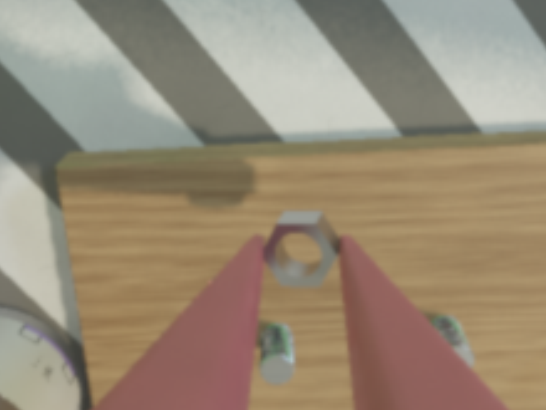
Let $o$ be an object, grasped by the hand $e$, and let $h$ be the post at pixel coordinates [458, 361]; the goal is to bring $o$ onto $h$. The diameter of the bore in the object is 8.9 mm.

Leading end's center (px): [305, 242]
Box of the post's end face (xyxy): [441, 346, 474, 376]
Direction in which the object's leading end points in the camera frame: [0.21, -0.37, 0.91]
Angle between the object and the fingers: 12 degrees
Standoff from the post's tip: 12.7 mm
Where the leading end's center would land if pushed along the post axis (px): [303, 220]
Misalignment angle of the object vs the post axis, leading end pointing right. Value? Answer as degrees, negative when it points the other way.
13
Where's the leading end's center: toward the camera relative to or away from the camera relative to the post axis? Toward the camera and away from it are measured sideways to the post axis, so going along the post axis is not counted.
Toward
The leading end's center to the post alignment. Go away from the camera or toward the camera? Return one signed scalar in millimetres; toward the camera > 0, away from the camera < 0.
-43.1
